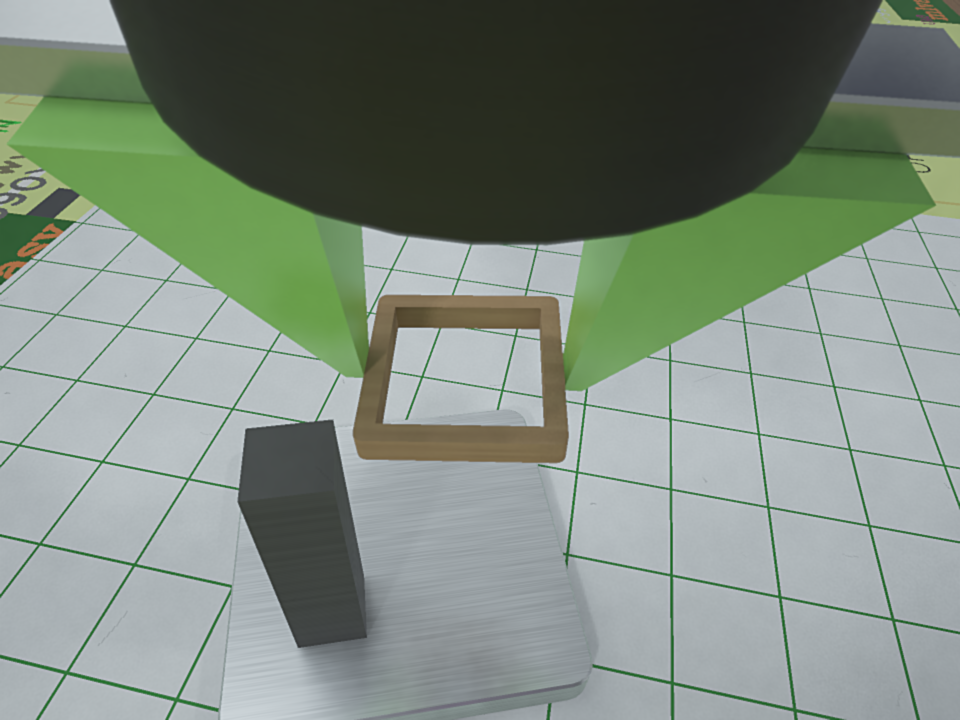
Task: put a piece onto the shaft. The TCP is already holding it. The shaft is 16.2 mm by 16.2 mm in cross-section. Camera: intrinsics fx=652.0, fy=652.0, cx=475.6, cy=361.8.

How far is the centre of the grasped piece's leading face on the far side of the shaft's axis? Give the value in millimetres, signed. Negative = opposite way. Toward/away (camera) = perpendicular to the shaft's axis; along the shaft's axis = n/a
1.8
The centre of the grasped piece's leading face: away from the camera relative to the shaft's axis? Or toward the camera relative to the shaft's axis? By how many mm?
Away, 1.8 mm
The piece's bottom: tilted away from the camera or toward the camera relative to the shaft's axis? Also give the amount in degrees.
Away, 2°
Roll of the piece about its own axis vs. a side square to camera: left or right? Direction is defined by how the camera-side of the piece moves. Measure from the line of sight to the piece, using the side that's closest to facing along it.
Left
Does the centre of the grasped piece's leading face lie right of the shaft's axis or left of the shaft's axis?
Right
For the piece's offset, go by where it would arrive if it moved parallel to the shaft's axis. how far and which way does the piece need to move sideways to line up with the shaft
32.8 mm left
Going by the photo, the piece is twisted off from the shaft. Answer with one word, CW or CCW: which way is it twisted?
CW
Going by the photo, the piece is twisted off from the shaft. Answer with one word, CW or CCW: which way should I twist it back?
CCW
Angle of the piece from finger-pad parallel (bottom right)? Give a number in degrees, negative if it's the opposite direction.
4
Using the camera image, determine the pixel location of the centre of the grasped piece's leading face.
[465, 382]
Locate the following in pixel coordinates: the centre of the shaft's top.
[288, 458]
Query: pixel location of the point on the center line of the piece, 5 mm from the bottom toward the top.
[464, 363]
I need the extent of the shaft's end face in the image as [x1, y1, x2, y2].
[237, 419, 334, 501]
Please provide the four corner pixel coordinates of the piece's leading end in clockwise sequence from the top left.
[383, 315], [556, 317], [566, 464], [356, 460]
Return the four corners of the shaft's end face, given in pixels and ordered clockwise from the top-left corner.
[245, 428], [333, 419], [334, 490], [237, 501]
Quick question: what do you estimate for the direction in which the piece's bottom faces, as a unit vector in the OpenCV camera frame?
[0.02, 0.67, 0.74]
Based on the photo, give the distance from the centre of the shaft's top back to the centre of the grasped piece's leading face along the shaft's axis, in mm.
11.9 mm
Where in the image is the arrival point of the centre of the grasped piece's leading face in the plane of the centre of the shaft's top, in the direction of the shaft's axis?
[464, 425]
